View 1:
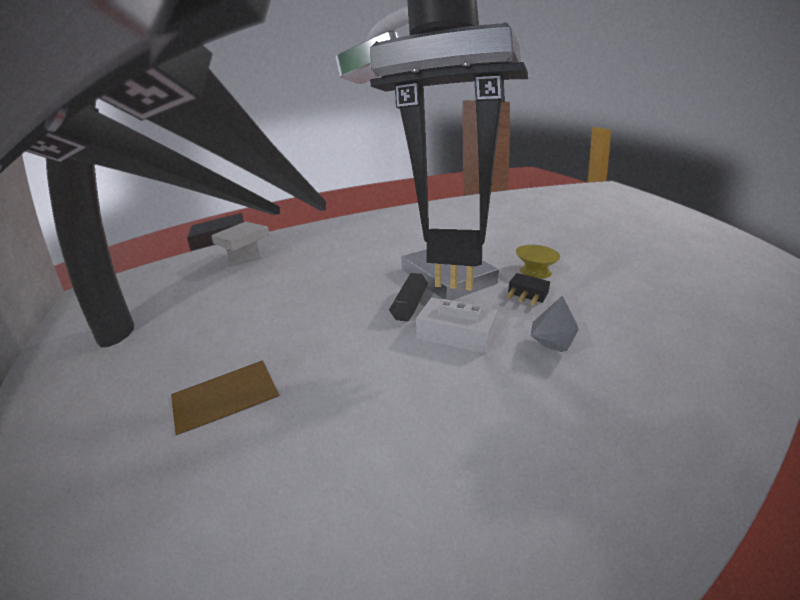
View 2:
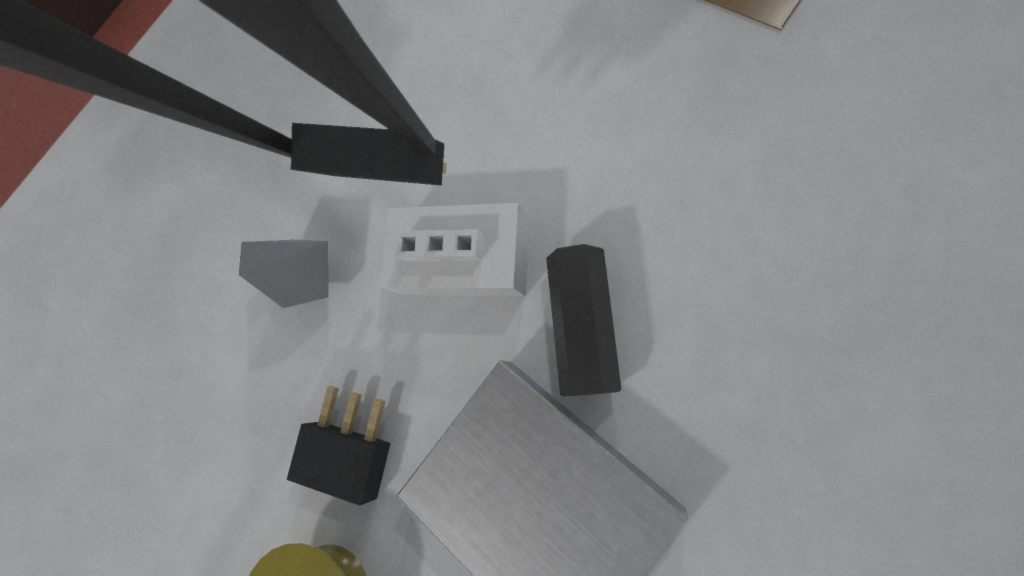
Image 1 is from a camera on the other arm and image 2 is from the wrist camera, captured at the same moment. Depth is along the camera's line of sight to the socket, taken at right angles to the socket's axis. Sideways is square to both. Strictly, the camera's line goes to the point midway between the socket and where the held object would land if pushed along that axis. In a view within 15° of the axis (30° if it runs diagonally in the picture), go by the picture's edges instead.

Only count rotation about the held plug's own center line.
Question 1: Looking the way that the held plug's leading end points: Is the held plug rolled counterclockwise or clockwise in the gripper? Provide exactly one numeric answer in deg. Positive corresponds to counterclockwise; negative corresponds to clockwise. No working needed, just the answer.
-6
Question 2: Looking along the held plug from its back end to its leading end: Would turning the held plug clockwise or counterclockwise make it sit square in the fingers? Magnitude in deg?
counterclockwise, 6°
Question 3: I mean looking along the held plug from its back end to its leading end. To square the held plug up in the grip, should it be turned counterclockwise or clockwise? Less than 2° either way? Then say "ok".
counterclockwise
